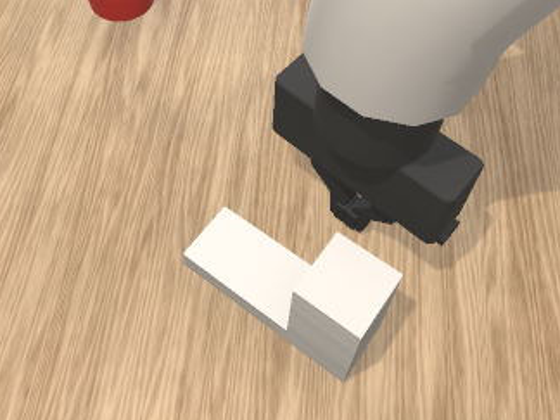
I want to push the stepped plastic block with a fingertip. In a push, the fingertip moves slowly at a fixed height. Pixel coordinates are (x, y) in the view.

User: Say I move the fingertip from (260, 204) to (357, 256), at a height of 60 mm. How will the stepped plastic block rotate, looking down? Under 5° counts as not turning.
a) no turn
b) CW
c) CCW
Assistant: b
